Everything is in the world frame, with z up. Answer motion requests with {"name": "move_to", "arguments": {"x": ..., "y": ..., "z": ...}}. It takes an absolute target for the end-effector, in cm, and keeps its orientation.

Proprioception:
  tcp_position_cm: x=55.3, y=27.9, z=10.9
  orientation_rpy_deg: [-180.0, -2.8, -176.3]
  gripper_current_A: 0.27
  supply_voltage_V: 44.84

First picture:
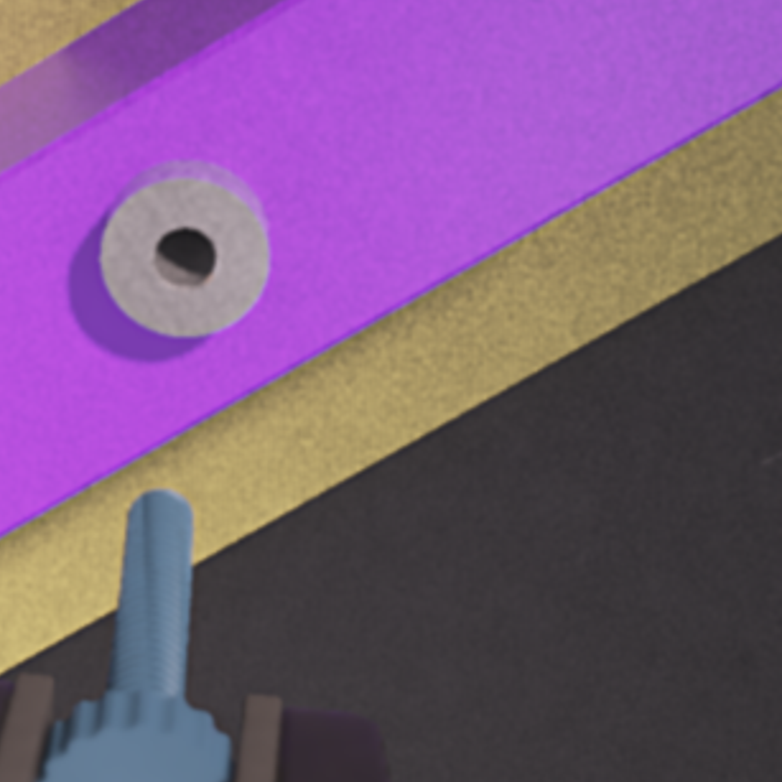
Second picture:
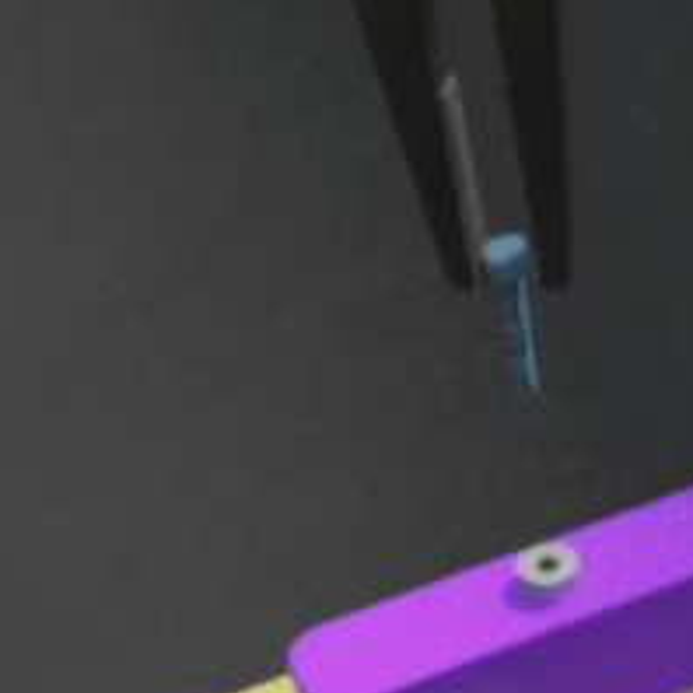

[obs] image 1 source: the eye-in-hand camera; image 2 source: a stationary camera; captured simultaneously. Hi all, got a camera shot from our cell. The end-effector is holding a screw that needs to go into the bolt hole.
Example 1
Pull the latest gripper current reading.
0.27 A
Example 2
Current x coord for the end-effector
55.3 cm
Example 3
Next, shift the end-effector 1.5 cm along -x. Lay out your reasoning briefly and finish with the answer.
Now at x=55.3, y=27.9, z=10.9
Move by x=-1.5, y=0.0, z=0.0
x: 55.3 - 1.5 = 53.8
y: 27.9 + 0.0 = 27.9
z: 10.9 + 0.0 = 10.9
Answer: {"name": "move_to", "arguments": {"x": 53.8, "y": 27.9, "z": 10.9}}
